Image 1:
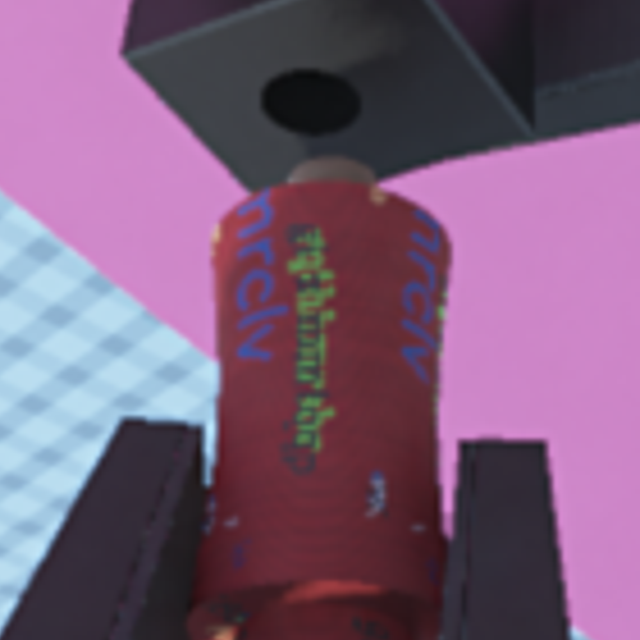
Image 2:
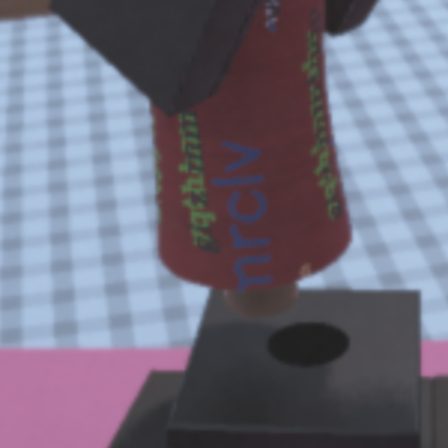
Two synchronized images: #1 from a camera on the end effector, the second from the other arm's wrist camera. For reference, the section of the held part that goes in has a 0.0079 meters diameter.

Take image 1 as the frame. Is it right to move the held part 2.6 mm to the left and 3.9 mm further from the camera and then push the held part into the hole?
No. That move goes the wrong way. Tilt the held part's tail end 2° to the left, pivoting on its leading end. Move the held part 2.6 mm to the left and 3.9 mm nearer to the camera. Then slide it straight in.
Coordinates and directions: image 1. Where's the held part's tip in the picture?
[333, 183]
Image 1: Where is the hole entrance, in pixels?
[310, 103]
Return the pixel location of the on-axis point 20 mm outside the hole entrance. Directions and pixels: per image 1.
[293, 290]
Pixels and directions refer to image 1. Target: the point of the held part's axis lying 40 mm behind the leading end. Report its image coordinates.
[323, 608]
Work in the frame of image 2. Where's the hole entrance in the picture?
[308, 343]
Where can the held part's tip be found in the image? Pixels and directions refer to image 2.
[262, 298]
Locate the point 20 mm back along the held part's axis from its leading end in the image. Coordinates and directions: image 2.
[241, 127]
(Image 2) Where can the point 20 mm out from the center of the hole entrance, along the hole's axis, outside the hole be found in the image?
[299, 177]
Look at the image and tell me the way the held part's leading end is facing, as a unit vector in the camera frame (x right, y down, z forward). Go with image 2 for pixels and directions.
[0.05, 0.94, 0.33]
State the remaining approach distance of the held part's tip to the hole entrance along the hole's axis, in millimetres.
5.6 mm
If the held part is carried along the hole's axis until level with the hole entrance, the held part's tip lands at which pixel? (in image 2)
[265, 342]
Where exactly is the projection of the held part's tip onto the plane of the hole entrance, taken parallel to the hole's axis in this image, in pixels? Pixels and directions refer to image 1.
[337, 134]
